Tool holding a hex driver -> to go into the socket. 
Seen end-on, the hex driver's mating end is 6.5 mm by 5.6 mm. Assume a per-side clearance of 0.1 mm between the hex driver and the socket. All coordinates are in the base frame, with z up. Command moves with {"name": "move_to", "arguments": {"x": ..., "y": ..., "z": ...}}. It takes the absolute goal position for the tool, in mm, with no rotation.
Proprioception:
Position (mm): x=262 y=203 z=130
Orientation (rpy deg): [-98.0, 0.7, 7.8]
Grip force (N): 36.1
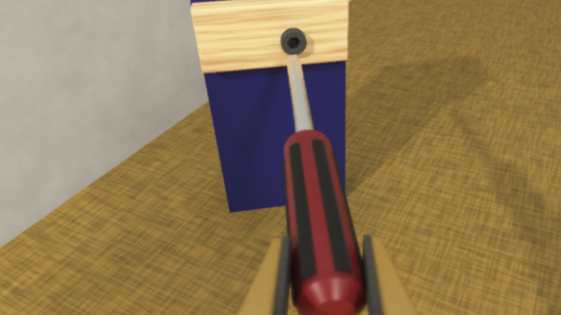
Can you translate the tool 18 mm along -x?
{"name": "move_to", "arguments": {"x": 244, "y": 203, "z": 130}}
